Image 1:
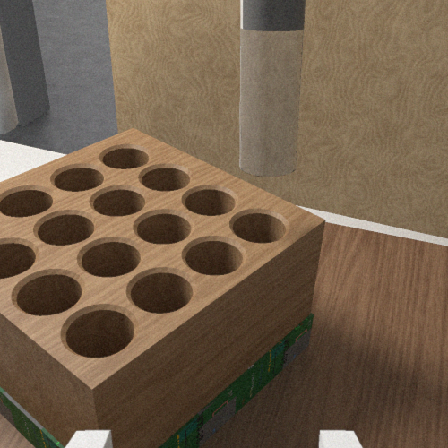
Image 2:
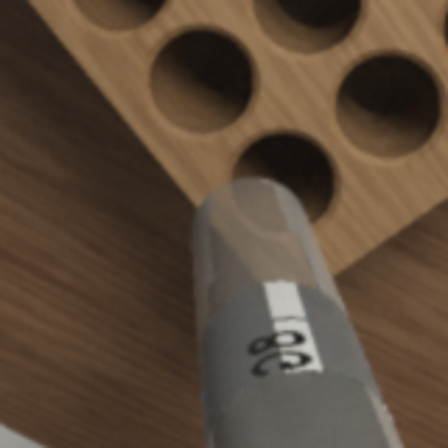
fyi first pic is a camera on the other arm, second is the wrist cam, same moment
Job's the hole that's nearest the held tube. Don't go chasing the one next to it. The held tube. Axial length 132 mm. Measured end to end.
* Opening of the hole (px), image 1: [259, 225]
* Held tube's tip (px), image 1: [267, 168]
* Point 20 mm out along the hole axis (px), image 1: [261, 194]
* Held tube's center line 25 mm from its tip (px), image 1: [269, 119]
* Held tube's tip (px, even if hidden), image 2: [250, 232]
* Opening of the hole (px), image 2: [282, 185]
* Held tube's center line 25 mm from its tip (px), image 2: [258, 270]
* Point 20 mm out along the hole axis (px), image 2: [275, 207]
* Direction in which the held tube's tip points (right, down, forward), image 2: [-0.19, -0.36, 0.91]
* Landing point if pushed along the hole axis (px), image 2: [266, 187]
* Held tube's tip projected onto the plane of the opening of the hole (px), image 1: [262, 229]
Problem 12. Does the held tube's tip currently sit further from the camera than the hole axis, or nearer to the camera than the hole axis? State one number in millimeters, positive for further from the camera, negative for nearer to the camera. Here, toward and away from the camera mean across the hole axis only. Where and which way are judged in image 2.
2
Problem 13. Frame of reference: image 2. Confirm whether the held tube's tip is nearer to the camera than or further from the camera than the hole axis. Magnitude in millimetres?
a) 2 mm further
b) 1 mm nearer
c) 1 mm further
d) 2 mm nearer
a
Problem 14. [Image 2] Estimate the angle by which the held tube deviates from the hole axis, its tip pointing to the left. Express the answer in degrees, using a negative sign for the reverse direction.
11
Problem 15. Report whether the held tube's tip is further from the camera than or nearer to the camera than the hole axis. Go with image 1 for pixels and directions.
Nearer
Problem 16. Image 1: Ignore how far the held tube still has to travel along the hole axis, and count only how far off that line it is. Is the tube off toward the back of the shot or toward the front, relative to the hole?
Toward the front
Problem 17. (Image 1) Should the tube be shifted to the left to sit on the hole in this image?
Yes
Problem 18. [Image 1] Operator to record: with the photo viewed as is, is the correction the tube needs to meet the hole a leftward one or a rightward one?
Leftward
